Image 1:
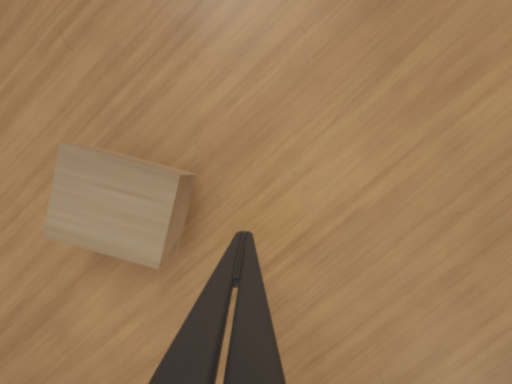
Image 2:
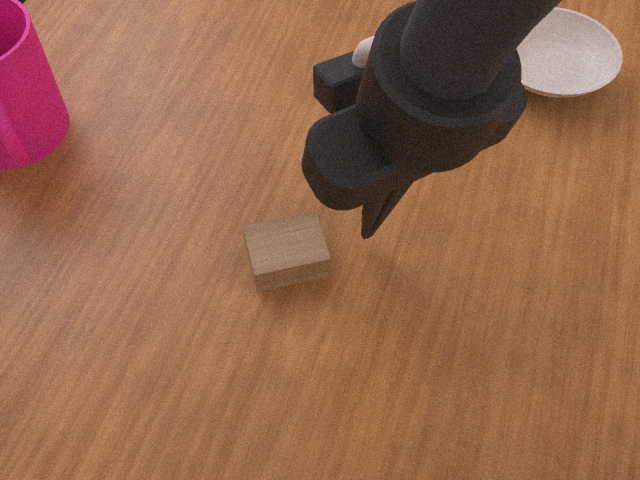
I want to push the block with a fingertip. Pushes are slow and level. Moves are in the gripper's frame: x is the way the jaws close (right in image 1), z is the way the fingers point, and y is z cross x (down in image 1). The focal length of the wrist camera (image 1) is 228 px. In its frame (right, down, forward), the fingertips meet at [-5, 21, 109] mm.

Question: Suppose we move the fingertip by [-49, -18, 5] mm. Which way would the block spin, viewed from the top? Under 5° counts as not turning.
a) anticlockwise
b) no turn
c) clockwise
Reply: a
